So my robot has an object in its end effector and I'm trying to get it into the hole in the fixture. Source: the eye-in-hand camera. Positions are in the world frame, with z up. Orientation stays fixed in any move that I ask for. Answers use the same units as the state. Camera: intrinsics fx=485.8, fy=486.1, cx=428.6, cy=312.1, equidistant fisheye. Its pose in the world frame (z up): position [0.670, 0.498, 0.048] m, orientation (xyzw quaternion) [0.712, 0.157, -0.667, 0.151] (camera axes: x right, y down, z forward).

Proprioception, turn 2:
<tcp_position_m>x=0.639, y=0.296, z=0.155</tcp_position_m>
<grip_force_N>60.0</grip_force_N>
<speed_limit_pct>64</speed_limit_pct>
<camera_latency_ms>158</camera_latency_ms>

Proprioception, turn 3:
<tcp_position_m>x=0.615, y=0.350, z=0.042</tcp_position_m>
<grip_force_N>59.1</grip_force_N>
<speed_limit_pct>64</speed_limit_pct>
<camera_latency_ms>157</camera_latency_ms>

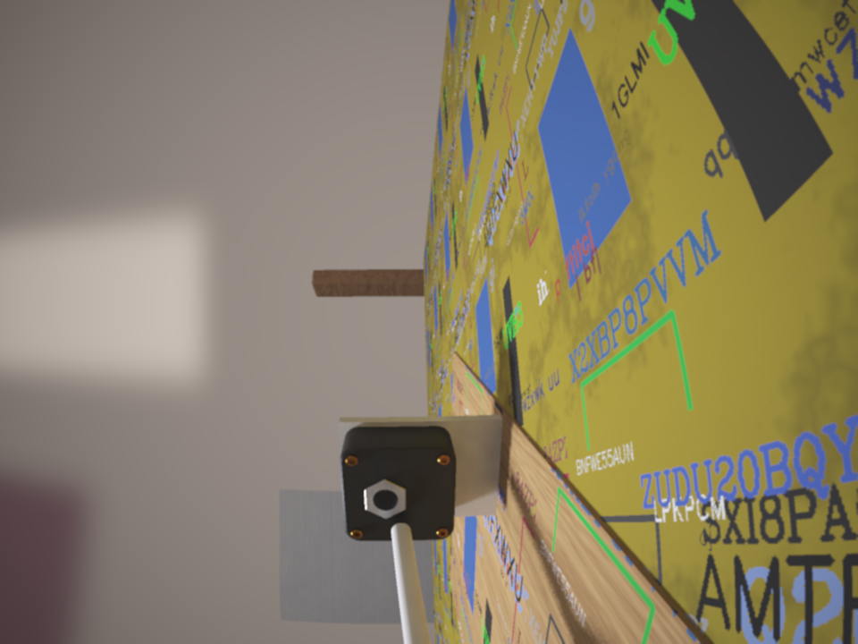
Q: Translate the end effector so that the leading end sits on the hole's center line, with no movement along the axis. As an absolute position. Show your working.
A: Now at x=0.615, y=0.350, z=0.042
Move by x=-0.004, y=0.013, z=0.006
x: 0.615 - 0.004 = 0.611
y: 0.350 + 0.013 = 0.363
z: 0.042 + 0.006 = 0.048
So: x=0.611, y=0.363, z=0.048
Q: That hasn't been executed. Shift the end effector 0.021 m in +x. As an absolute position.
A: x=0.636, y=0.350, z=0.042
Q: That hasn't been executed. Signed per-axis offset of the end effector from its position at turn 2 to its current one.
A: x=-0.024, y=0.054, z=-0.113
